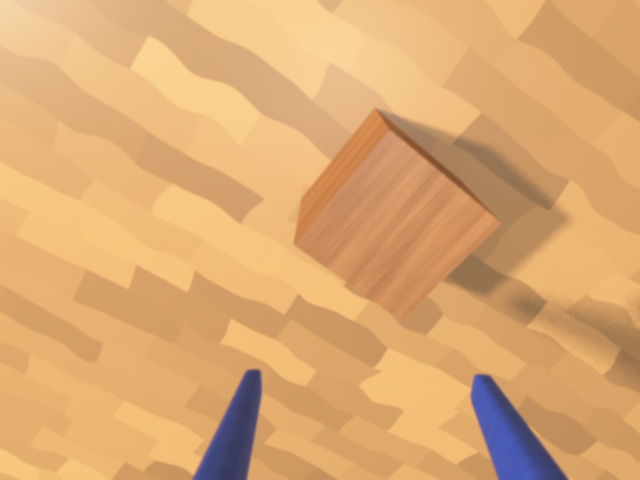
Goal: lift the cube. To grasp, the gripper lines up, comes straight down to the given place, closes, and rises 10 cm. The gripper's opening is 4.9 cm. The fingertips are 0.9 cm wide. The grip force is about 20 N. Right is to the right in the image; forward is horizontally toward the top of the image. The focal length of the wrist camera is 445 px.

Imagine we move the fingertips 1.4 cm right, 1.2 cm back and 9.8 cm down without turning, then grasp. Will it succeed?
No.
